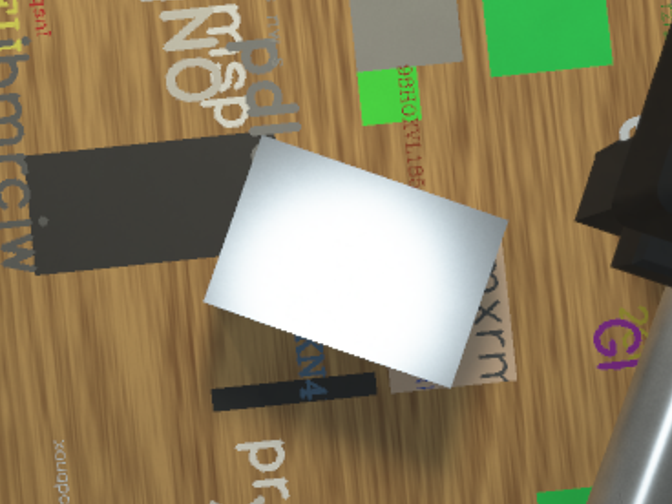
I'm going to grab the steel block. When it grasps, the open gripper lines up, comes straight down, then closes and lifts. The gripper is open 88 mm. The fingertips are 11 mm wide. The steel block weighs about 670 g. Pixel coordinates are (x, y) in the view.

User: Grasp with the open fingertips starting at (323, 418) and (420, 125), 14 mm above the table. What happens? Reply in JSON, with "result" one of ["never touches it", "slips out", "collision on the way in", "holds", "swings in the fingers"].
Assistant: {"result": "holds"}
